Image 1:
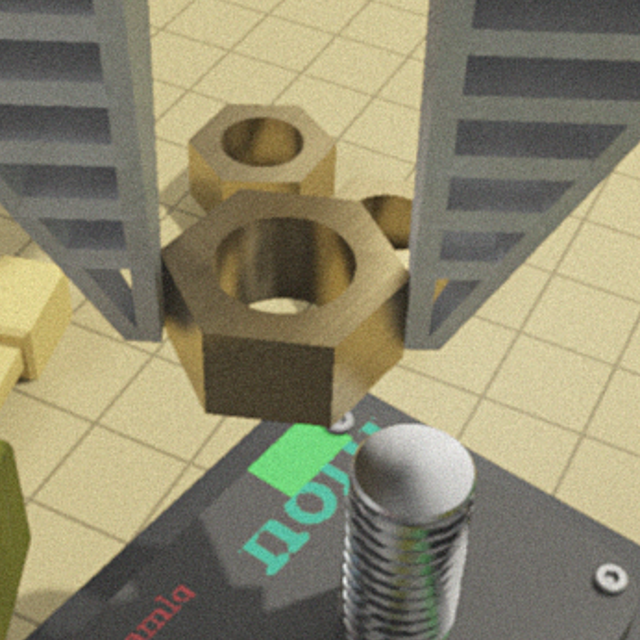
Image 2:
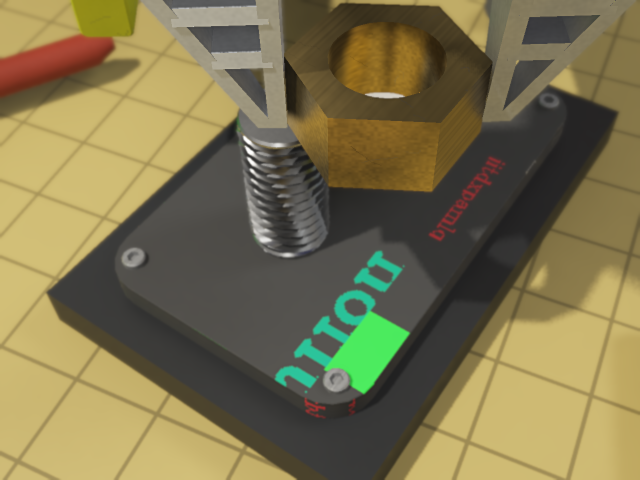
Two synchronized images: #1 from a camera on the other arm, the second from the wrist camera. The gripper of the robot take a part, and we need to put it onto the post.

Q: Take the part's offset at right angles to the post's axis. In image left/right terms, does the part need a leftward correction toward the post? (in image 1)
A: No
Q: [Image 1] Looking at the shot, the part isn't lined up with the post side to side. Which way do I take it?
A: Right
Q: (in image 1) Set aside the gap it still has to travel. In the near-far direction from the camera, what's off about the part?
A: It's too far from the camera.
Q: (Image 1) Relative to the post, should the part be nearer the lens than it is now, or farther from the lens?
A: Nearer
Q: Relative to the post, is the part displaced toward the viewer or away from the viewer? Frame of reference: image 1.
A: Away from the viewer
